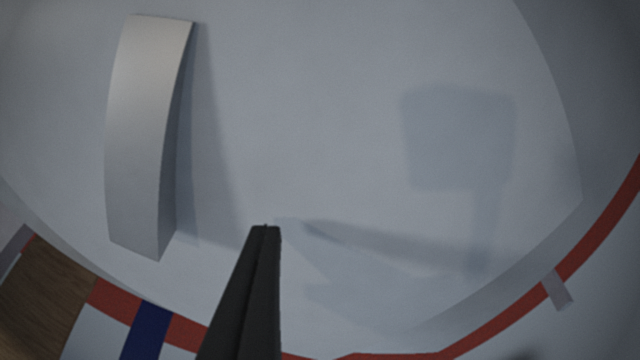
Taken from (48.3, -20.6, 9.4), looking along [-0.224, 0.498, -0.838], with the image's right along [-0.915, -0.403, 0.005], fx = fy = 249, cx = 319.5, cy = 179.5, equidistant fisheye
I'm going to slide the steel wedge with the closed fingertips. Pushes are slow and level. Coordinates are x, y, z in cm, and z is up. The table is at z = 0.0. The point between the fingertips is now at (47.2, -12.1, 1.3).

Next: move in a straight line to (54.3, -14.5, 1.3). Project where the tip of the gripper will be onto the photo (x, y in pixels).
(134, 139)

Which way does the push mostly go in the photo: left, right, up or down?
left

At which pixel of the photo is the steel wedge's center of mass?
(139, 173)

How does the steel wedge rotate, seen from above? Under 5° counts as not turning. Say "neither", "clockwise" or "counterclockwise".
counterclockwise
